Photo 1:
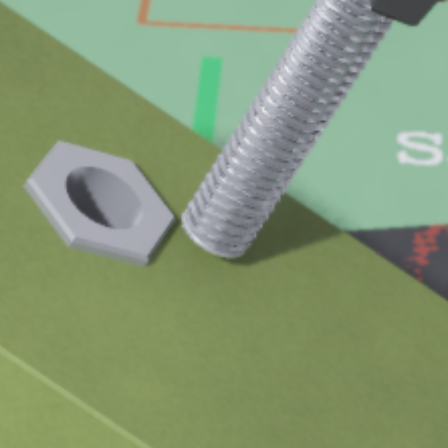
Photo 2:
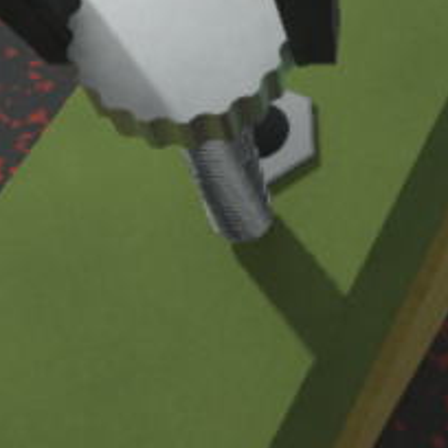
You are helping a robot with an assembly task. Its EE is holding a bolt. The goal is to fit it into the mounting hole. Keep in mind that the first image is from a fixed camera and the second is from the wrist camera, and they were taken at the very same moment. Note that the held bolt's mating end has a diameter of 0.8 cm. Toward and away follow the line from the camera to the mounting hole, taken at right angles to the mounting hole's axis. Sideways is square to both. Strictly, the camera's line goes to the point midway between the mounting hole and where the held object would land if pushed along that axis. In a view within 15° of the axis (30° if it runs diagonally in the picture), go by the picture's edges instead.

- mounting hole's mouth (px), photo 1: (104, 197)
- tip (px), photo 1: (213, 234)
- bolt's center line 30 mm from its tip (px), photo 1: (350, 17)
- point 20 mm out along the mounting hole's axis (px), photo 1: (191, 63)
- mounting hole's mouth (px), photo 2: (256, 130)
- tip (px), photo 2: (242, 215)
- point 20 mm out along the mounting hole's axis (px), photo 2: (221, 54)
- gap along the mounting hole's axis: 0.5 mm
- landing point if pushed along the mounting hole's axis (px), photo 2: (243, 216)
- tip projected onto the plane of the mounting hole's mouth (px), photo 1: (210, 237)
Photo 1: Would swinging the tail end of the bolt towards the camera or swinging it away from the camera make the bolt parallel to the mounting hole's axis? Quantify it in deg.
towards, 5°
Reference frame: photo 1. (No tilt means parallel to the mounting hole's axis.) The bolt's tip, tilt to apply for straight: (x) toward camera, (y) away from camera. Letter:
y
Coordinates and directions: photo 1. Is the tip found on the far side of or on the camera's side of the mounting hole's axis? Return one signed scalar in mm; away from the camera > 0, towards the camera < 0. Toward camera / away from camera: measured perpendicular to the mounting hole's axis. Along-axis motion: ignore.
+4.6
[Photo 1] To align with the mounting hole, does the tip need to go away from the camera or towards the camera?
towards
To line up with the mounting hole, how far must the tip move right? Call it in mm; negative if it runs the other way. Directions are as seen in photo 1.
-11.7
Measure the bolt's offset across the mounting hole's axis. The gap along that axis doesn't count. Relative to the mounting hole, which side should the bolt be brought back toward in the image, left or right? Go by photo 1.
Left
